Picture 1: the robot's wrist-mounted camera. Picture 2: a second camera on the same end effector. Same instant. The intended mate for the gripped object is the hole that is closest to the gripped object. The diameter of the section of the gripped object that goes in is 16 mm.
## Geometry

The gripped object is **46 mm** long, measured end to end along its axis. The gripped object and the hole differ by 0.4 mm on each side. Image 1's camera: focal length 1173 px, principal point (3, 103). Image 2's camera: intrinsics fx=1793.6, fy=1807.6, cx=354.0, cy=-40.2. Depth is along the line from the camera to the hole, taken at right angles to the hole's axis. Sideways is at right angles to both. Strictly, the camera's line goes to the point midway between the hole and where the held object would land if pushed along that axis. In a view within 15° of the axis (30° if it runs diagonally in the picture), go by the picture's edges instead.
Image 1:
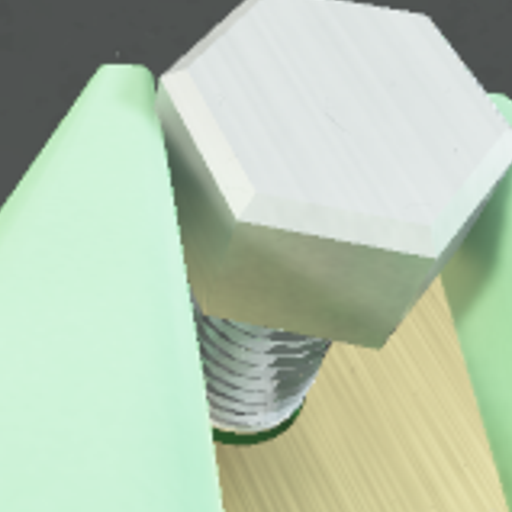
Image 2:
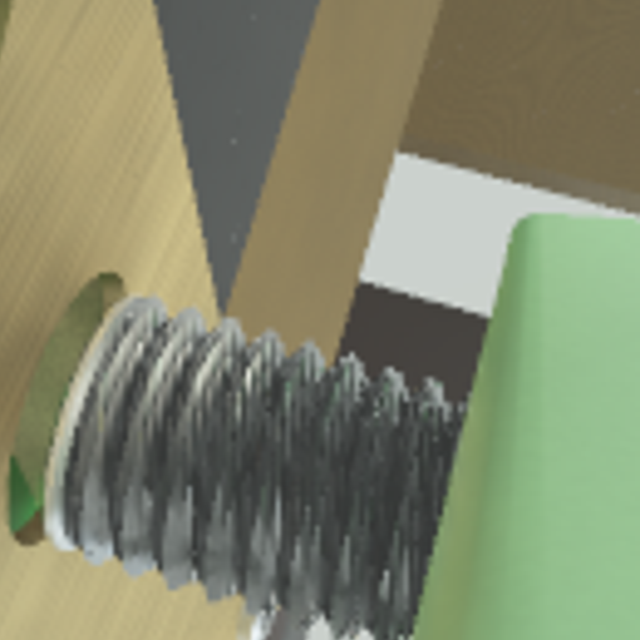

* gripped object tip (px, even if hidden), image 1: (233, 367)
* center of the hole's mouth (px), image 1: (230, 372)
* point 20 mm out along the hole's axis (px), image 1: (269, 277)
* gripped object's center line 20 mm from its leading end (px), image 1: (273, 269)
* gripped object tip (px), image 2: (95, 417)
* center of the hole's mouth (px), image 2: (71, 407)
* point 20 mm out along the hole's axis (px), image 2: (384, 504)
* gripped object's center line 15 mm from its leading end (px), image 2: (329, 490)
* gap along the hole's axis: 1.7 mm
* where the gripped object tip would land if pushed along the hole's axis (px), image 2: (70, 410)
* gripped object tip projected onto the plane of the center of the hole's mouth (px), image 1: (230, 374)
